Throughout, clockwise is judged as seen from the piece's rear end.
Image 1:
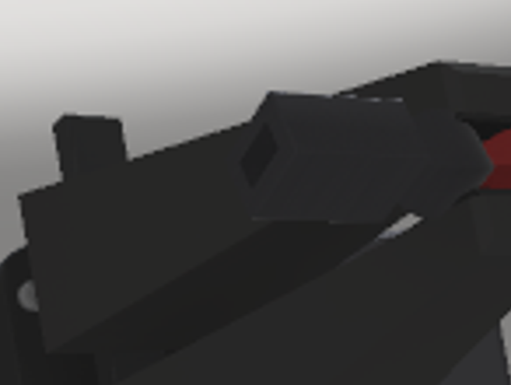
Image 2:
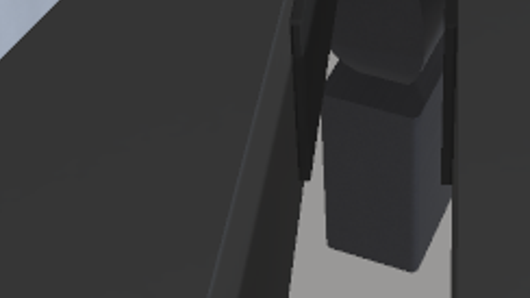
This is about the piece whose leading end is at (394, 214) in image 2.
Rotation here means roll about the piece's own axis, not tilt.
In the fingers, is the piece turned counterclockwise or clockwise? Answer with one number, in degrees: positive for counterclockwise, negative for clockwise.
-19
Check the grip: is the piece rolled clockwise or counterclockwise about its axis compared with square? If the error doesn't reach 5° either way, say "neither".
Clockwise
